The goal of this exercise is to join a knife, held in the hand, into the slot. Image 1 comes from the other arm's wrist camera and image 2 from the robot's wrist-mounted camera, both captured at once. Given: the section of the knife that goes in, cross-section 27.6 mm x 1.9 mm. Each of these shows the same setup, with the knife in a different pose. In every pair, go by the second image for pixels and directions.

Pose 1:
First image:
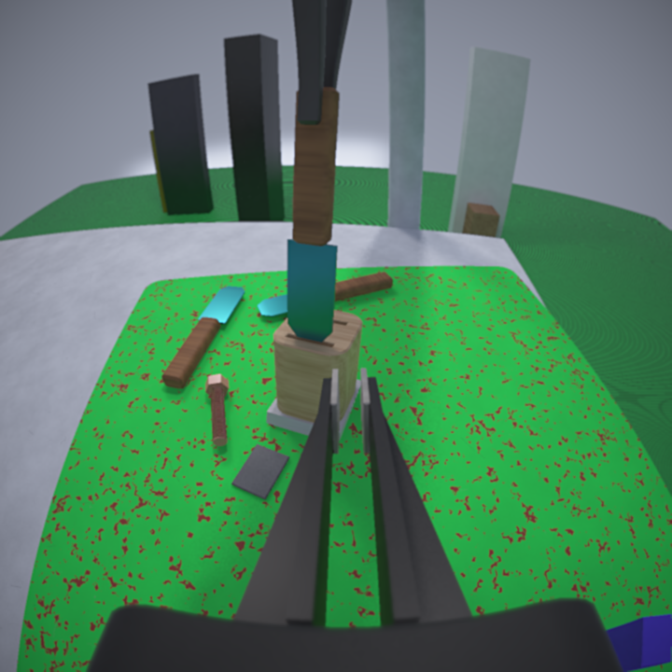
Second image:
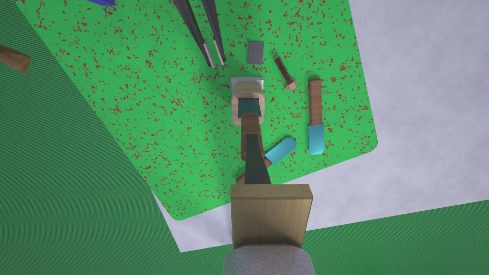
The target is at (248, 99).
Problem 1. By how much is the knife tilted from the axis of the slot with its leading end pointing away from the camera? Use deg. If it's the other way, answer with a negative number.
0
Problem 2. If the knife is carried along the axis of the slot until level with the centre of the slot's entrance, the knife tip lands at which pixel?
(248, 99)

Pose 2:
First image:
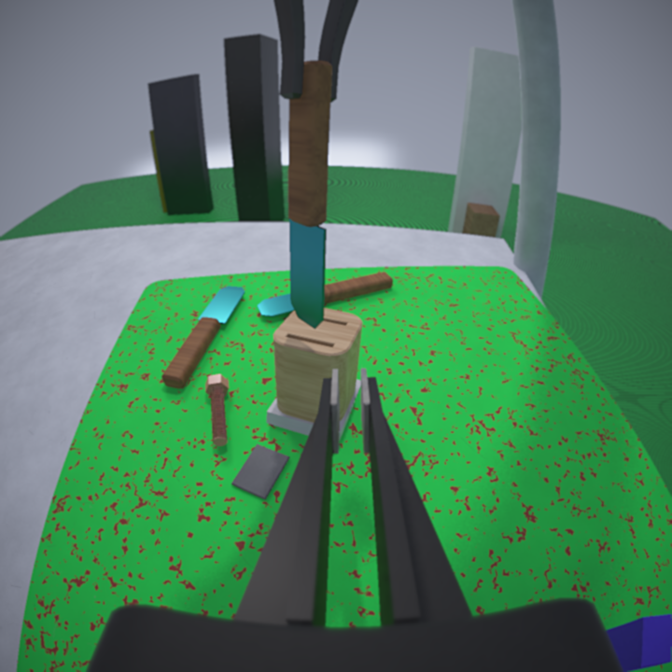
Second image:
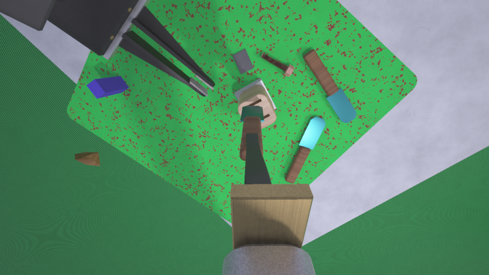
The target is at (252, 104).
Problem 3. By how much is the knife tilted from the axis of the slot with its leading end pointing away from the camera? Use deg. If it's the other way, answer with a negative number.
2
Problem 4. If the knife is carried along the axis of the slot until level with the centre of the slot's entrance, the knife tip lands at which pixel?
(252, 103)

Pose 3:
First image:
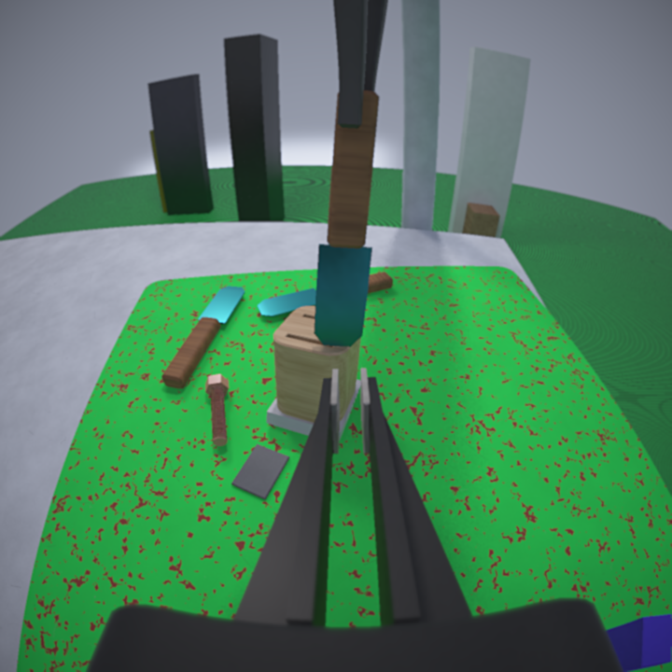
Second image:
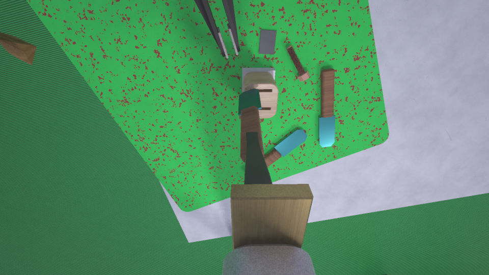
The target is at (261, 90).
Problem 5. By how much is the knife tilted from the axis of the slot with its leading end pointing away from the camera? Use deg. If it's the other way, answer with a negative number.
-3
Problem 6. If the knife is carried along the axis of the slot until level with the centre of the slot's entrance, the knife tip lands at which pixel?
(248, 90)

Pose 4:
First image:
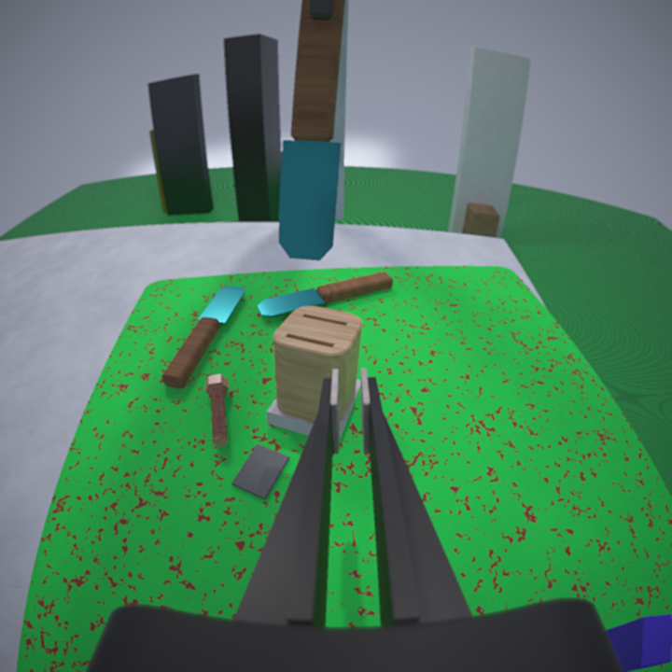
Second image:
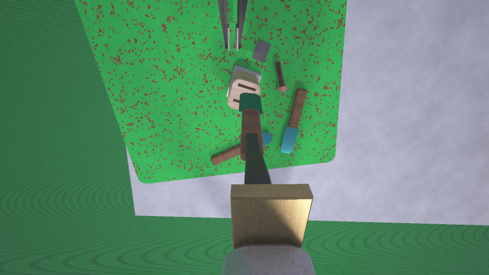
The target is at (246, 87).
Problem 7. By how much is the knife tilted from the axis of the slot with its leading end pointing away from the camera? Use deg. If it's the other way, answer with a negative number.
-4
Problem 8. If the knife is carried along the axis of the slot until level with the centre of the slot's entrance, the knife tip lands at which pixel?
(248, 82)

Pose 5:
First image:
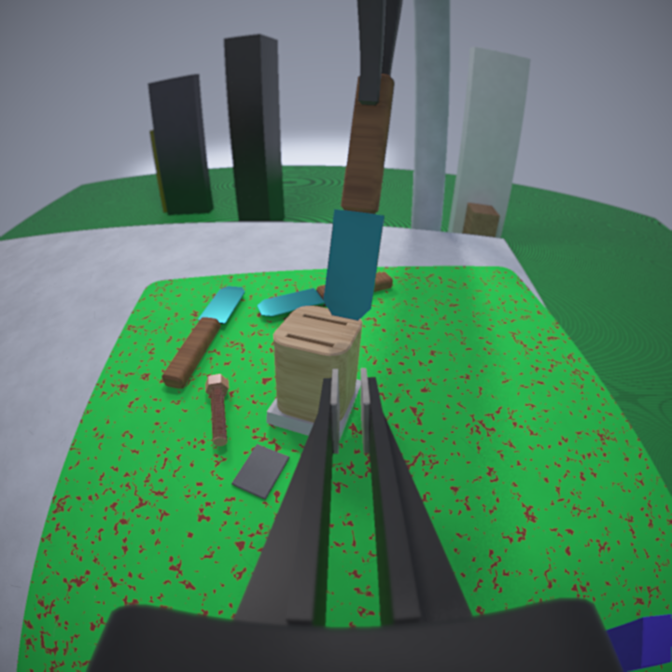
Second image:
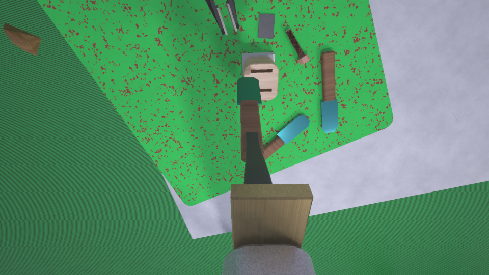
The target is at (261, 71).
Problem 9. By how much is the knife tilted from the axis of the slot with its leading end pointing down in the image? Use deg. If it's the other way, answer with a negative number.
-14
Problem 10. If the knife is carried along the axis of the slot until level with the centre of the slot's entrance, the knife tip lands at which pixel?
(247, 74)

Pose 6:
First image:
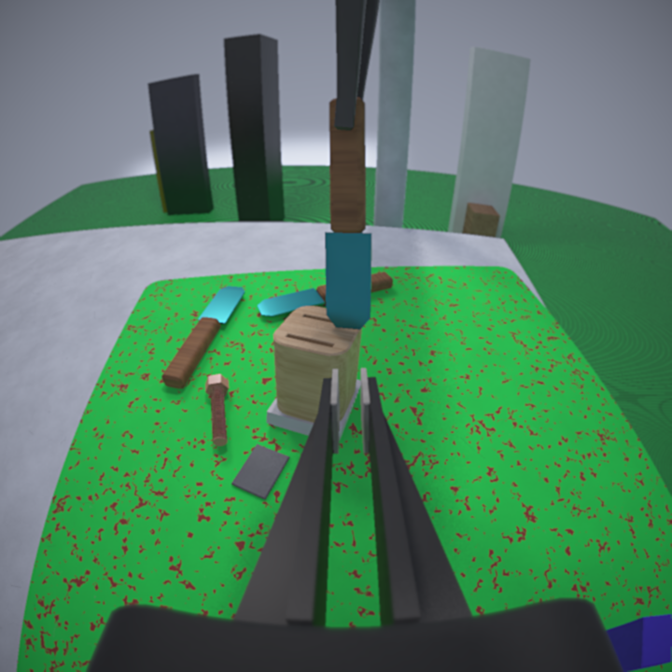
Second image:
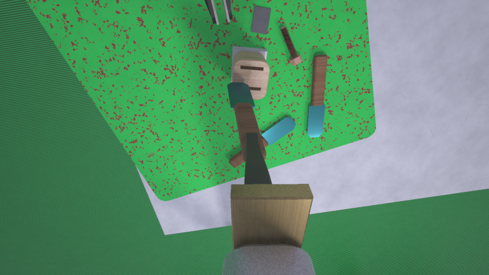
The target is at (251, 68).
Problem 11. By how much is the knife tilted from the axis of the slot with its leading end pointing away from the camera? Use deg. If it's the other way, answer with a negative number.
-10
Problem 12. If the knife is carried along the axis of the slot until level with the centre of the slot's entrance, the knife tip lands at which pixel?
(237, 82)
